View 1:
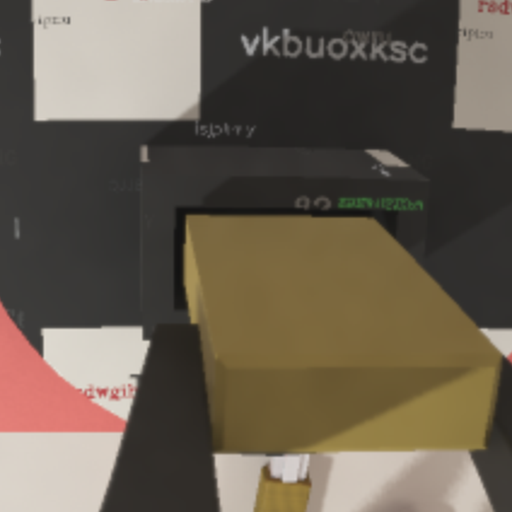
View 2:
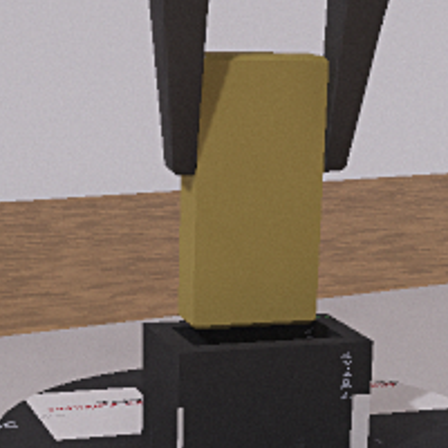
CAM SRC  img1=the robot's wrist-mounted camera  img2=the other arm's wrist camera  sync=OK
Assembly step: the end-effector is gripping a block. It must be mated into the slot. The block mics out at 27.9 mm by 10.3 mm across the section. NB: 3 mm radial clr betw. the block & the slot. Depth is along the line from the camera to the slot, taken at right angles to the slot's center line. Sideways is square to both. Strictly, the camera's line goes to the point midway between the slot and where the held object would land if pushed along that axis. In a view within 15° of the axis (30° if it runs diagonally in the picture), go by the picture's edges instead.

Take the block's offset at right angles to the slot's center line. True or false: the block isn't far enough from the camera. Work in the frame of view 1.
True
